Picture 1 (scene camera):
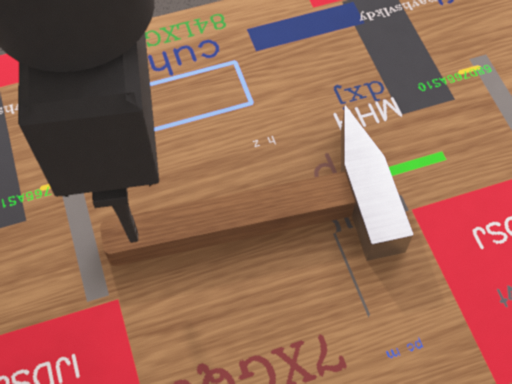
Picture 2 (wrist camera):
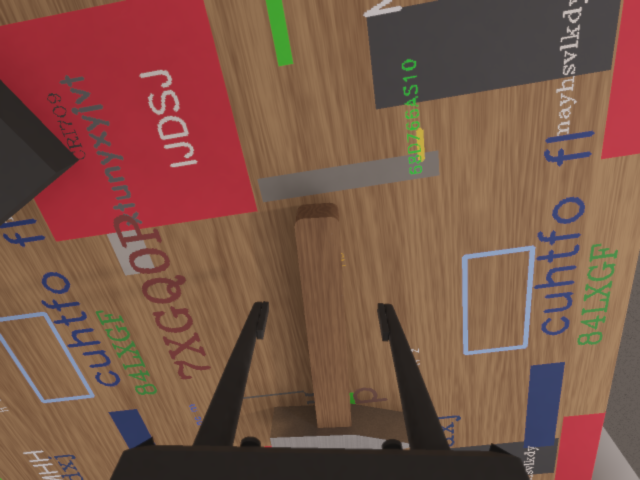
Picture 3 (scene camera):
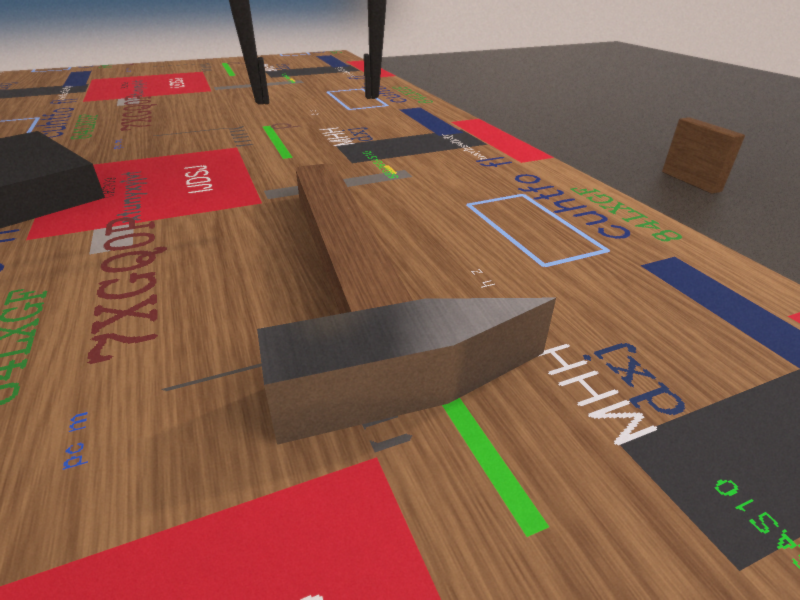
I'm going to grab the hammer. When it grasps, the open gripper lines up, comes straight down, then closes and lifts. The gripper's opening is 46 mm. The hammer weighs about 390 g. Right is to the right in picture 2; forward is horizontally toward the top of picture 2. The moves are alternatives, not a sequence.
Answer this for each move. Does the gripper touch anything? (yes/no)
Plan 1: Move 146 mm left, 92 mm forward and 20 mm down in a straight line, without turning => no
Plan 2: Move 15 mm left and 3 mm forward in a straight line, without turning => no
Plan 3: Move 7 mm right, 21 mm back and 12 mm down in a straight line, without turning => no
